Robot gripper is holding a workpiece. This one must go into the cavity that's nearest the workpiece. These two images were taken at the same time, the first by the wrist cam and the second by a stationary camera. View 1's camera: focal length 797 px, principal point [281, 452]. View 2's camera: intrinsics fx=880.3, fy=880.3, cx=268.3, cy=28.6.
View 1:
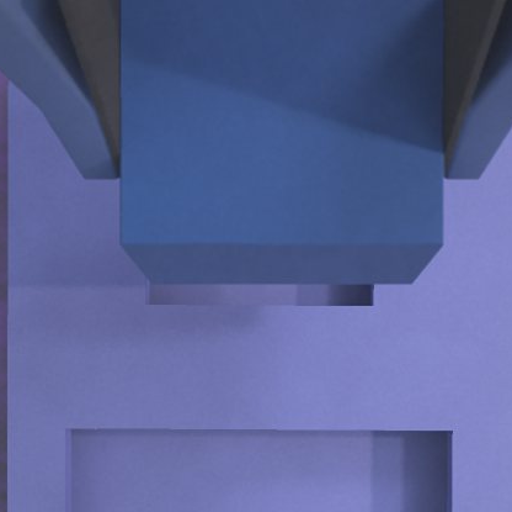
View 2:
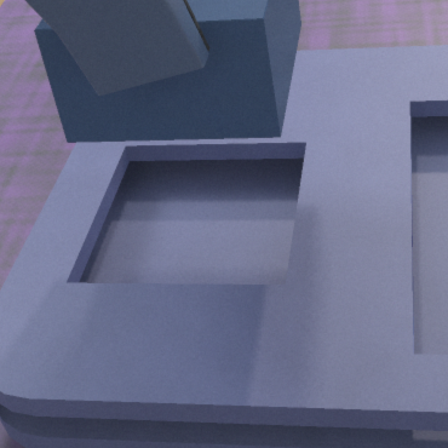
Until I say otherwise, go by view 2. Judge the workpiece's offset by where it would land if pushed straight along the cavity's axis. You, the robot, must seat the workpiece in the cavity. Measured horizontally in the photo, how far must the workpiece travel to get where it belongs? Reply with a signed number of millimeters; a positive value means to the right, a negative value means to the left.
-5.6 mm

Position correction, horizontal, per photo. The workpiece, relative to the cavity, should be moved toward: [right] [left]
Left

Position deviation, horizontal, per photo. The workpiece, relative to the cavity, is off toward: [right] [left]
Right

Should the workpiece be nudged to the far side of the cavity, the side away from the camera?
No

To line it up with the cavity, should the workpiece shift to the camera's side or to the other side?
the camera's side
